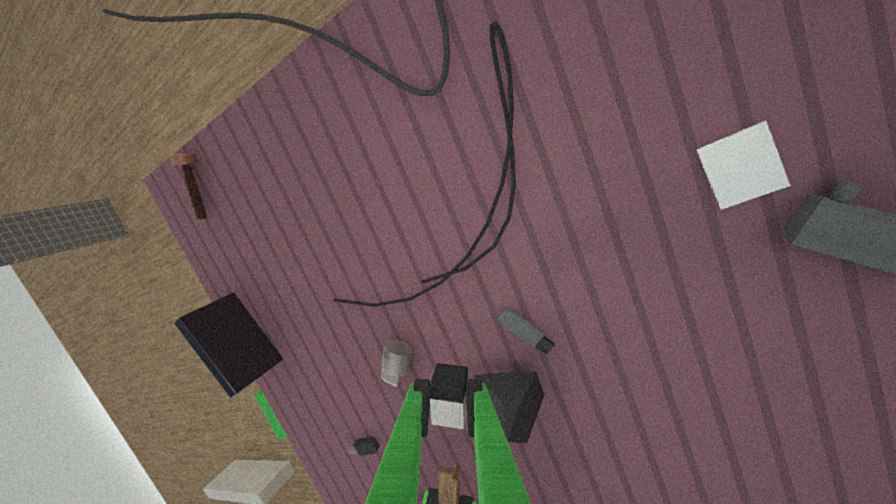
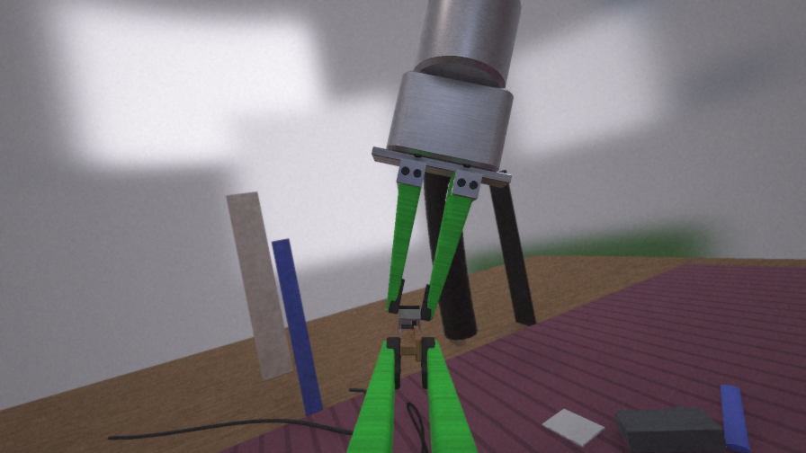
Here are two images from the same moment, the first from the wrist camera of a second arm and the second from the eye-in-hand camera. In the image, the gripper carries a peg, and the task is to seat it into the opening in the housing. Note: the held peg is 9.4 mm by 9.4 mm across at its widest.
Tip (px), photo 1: (449, 470)
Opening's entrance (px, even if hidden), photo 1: (450, 414)
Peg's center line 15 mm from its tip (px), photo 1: (448, 496)
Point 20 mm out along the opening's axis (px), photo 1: (451, 443)
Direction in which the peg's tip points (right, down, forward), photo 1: [0.01, -0.98, -0.20]
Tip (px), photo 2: (409, 334)
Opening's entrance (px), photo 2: (409, 328)
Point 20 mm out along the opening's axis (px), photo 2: (409, 342)
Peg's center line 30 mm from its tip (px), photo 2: (410, 346)
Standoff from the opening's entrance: 28.0 mm
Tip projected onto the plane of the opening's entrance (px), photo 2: (409, 316)
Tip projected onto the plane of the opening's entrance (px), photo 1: (447, 429)
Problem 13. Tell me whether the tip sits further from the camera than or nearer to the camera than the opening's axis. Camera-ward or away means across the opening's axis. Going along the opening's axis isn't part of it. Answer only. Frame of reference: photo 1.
Nearer
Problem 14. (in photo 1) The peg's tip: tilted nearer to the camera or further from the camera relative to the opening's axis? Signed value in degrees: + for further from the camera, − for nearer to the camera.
13.4
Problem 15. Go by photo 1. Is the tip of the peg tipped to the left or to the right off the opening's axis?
Right
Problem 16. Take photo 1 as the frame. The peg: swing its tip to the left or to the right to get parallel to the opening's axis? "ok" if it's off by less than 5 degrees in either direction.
ok
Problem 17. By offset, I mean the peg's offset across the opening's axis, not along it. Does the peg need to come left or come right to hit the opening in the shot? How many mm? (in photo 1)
Right, 1.7 mm
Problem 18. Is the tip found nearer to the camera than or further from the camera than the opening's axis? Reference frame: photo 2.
Nearer
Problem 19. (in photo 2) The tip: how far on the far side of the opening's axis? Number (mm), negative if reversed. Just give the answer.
-8.5
